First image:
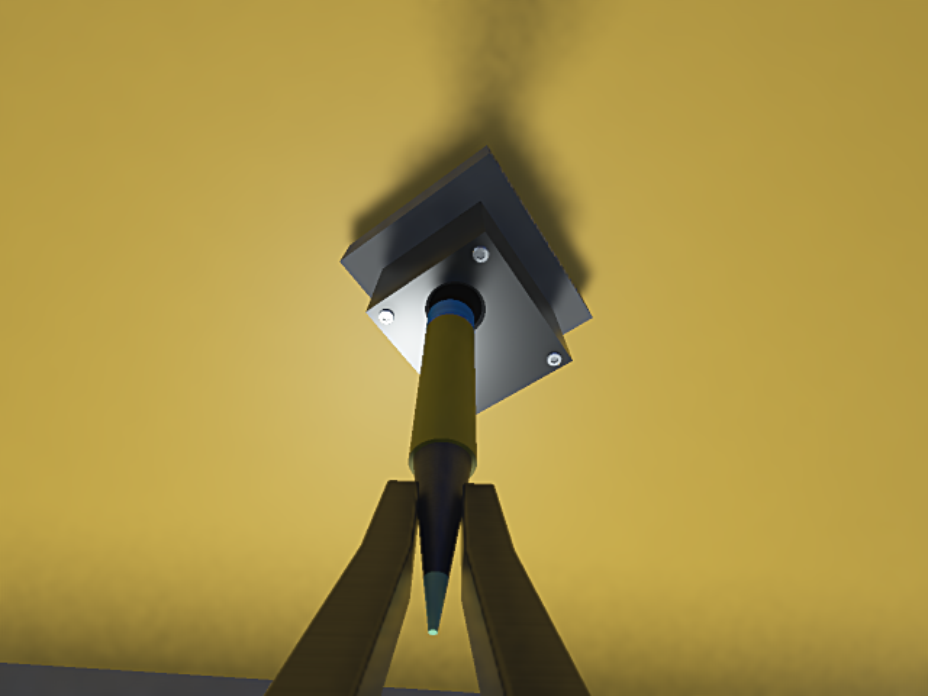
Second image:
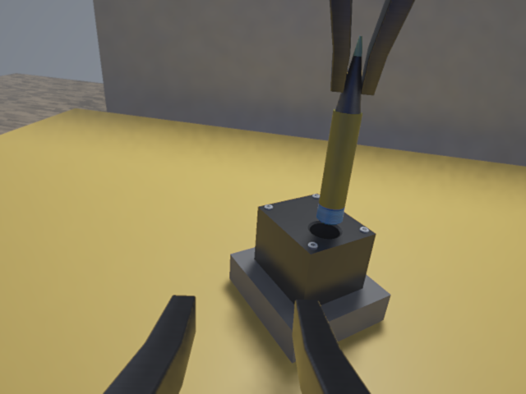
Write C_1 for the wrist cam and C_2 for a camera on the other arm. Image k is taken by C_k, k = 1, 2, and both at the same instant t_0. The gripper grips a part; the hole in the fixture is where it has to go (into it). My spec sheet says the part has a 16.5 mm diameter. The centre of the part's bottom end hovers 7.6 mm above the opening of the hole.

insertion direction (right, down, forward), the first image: [-0.01, -0.49, 0.87]
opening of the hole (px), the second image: [325, 229]
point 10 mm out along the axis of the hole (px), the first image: [455, 321]
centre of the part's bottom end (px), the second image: [329, 219]
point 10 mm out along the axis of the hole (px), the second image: [327, 216]
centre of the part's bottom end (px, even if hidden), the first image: [450, 318]
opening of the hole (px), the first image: [455, 309]
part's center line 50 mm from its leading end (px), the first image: [445, 413]
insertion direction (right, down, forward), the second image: [-0.07, 0.89, 0.46]
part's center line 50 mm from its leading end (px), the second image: [342, 142]
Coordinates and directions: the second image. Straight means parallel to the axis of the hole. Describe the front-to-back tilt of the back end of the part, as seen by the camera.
Leaning away from the camera
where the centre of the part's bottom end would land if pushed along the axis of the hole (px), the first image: [451, 309]
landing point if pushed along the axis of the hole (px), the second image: [327, 229]
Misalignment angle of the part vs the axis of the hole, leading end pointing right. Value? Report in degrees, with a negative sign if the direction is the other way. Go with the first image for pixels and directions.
1
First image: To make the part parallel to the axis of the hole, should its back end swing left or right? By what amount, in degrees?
right, 1°
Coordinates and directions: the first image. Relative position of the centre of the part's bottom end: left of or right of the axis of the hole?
left
